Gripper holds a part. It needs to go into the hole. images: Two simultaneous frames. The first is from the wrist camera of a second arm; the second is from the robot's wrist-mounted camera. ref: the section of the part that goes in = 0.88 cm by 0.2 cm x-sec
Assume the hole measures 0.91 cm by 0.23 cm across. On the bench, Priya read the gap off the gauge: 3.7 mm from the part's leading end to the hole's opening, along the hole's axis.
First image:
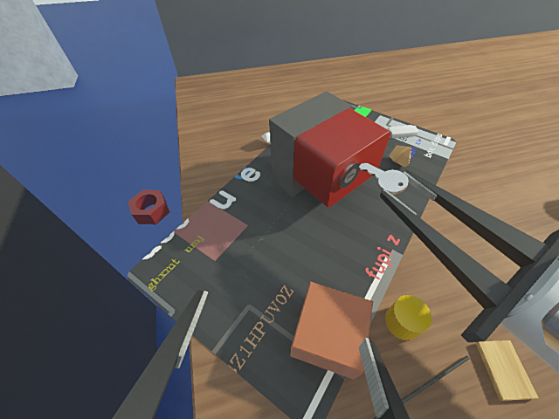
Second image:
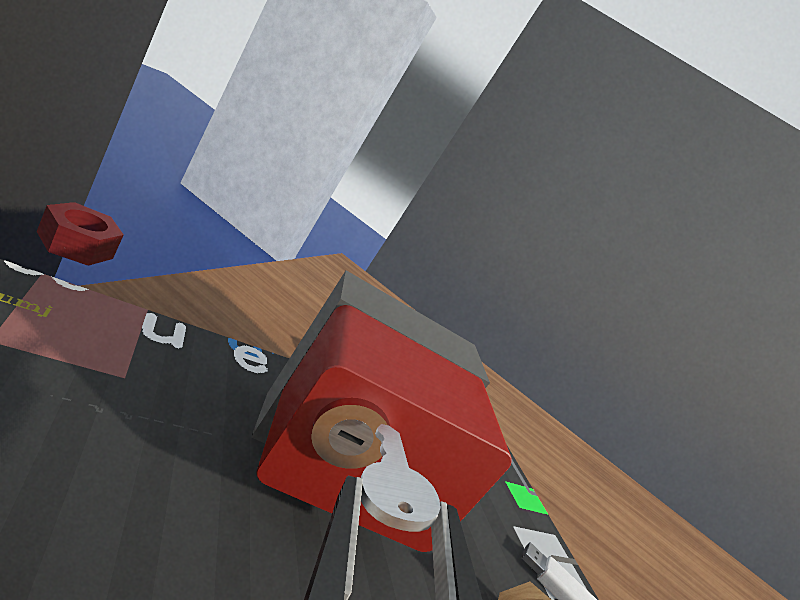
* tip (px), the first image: x=360, y=165
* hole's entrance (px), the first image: x=350, y=175
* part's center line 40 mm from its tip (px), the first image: x=403, y=187
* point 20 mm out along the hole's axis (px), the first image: x=368, y=188
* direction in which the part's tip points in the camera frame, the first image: [-0.69, -0.49, 0.53]
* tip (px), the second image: x=384, y=427
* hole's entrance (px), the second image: x=351, y=437
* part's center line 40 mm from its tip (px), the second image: x=405, y=520
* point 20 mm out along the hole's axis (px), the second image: x=347, y=482
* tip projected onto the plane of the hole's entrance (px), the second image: x=383, y=420
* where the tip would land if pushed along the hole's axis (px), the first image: x=357, y=163
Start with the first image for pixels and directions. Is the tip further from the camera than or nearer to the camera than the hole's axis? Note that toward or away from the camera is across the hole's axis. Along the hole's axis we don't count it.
nearer
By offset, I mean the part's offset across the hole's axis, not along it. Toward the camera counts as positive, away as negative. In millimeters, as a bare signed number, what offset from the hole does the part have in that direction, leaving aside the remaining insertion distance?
4.7
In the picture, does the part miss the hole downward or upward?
It misses upward in the picture.
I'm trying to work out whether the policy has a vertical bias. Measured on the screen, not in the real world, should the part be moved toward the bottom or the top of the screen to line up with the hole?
Bottom
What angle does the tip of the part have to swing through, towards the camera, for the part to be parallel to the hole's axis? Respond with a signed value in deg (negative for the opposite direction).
3
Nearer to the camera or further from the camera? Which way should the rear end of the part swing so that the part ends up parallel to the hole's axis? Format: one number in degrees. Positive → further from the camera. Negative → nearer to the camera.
3
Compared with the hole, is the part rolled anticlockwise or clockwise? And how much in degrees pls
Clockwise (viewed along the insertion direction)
anticlockwise, 12 degrees
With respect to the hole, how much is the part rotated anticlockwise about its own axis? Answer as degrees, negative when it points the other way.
12
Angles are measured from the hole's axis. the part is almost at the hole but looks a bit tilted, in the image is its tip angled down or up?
its tip is angled down.
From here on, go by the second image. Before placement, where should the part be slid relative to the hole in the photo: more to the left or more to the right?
It should be slid more to the left.
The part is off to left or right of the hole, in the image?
Right
